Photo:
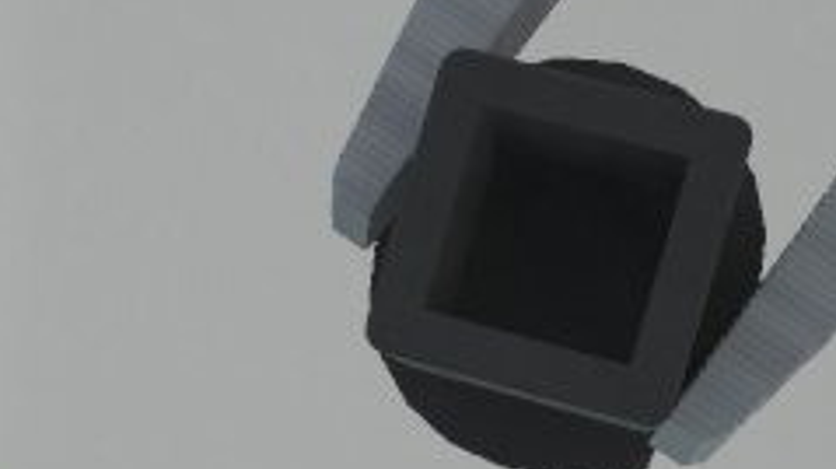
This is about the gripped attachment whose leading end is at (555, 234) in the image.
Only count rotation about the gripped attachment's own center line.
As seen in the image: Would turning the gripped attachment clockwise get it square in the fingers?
yes
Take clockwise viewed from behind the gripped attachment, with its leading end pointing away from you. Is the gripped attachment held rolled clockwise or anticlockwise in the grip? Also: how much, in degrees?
19° clockwise
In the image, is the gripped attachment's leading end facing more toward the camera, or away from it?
toward
